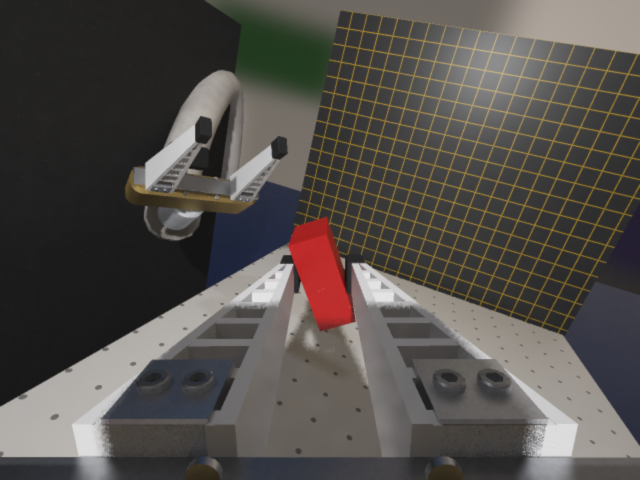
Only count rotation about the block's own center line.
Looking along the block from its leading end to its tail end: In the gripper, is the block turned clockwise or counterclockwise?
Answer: Clockwise

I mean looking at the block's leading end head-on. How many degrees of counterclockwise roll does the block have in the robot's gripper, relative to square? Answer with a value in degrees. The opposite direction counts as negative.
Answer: -18

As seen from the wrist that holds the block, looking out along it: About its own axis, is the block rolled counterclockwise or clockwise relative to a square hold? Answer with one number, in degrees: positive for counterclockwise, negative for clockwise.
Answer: 18
